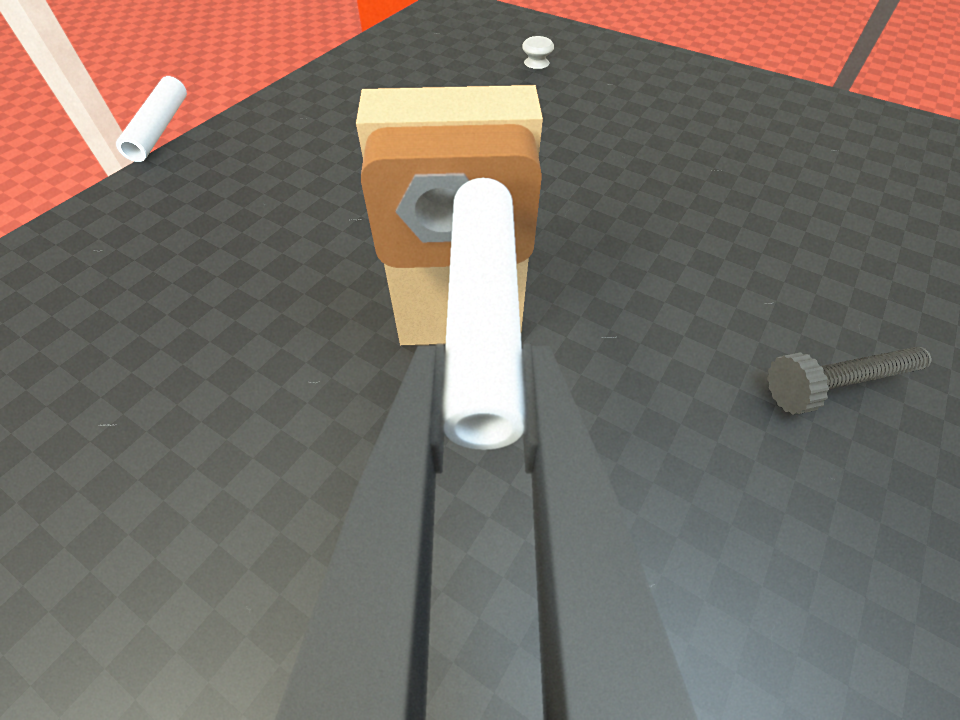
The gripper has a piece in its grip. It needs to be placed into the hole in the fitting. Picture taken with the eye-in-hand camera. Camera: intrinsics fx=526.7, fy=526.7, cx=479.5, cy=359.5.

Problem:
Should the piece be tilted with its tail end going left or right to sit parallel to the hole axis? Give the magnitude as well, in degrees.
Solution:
Right, 2.7 degrees
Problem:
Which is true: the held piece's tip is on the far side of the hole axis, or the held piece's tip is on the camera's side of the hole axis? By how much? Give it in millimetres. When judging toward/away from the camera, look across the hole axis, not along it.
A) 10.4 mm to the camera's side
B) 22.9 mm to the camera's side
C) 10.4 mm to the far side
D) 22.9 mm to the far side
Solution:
A
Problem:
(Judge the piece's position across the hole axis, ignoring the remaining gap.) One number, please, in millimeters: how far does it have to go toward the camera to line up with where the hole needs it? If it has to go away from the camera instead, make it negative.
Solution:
-10.4 mm
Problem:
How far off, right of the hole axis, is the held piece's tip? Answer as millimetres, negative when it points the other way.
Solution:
+14.4
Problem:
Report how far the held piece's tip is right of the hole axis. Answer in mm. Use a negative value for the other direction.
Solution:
+14.4
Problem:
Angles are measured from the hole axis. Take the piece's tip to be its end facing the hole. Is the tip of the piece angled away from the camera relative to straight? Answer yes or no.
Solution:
yes
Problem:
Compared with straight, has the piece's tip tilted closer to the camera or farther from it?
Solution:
Farther from the camera.
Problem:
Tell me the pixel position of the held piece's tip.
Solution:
(483,204)
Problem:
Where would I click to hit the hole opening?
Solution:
(442,210)
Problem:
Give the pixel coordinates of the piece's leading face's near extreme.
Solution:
(483,178)
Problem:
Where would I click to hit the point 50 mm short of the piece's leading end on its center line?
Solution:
(483,310)
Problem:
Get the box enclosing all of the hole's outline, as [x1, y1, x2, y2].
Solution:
[414, 187, 469, 232]
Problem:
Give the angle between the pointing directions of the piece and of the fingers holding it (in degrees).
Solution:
2.7 degrees
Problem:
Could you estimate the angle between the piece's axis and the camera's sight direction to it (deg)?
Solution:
34.0 degrees
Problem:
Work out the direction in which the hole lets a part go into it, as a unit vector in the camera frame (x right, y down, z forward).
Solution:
[-0.05, -0.81, 0.59]
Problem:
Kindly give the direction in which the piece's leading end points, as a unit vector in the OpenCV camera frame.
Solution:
[0.00, -0.77, 0.64]
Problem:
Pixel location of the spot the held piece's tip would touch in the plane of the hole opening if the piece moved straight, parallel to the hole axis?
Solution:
(481,184)
